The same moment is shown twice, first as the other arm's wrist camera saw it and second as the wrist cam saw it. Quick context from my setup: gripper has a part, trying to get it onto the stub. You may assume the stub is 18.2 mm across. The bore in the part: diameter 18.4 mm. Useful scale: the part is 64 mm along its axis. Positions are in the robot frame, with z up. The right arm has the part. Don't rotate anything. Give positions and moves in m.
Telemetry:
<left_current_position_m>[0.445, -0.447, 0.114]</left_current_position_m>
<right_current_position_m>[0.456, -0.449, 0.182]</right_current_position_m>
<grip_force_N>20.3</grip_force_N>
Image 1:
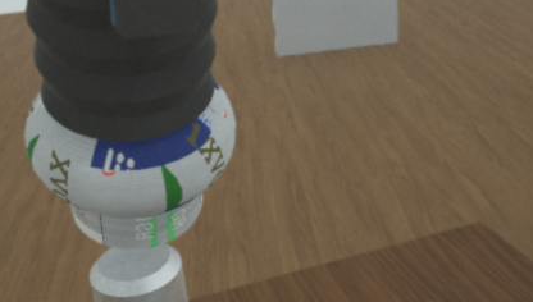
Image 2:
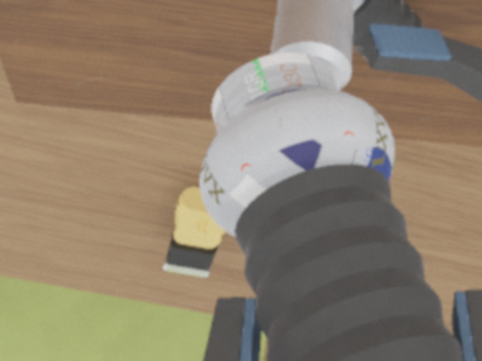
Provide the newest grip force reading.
20.3 N
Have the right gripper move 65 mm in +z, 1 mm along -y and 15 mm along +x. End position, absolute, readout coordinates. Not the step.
[0.471, -0.450, 0.247]
